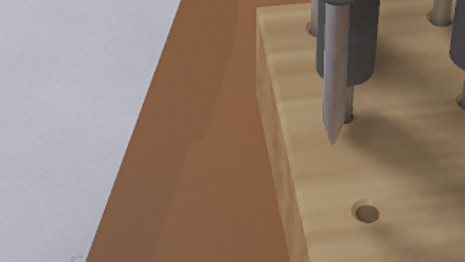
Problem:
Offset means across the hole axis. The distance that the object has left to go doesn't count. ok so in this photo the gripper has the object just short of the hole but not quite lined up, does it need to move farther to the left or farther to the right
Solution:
farther to the right
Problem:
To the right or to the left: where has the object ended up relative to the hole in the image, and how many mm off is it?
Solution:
To the left, 6.0 mm
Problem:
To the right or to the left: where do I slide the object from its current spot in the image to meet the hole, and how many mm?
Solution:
To the right, 6.0 mm
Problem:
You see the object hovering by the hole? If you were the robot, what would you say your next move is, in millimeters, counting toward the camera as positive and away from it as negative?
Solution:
+2.5 mm
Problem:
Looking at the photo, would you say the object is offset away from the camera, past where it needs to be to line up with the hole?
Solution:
Yes
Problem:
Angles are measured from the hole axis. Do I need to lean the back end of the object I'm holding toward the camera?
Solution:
Yes.
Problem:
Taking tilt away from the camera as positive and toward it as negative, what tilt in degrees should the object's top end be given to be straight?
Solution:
-2.1°
